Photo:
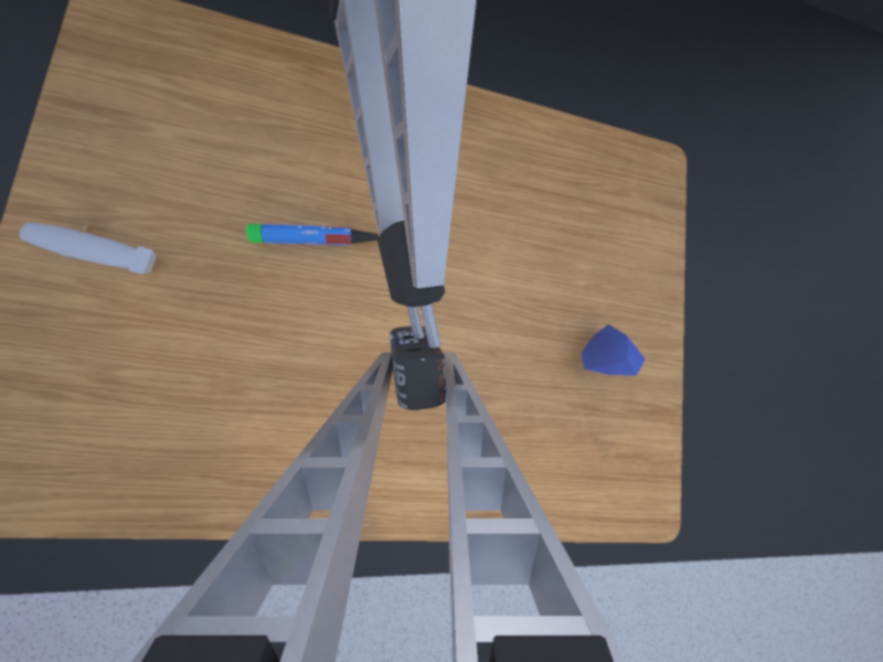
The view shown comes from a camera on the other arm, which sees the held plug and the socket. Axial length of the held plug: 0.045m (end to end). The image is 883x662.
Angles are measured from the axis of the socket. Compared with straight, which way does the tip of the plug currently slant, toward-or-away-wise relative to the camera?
Toward the camera
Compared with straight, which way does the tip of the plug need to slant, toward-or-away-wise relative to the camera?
Away from the camera
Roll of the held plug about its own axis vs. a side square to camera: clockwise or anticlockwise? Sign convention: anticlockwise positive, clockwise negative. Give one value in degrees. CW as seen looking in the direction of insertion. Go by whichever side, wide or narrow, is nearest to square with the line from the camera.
16
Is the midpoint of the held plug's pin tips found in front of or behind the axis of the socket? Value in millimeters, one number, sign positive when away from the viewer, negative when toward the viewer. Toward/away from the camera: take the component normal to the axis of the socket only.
-8.0
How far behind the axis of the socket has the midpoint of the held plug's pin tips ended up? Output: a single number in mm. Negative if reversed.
-8.0
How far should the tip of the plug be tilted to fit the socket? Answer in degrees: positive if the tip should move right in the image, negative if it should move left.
-9°
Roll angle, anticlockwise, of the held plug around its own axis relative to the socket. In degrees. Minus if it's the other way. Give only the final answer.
11
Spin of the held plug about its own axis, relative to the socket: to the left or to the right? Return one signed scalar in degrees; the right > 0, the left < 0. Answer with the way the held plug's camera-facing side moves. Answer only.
11
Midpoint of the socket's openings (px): (410, 342)
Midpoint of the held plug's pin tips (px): (426, 342)
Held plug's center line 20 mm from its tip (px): (415, 292)
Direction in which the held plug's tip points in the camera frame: [0.20, 0.96, 0.18]
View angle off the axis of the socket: 74 deg
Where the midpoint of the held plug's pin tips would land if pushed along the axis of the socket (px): (427, 347)
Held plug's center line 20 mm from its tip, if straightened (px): (423, 291)
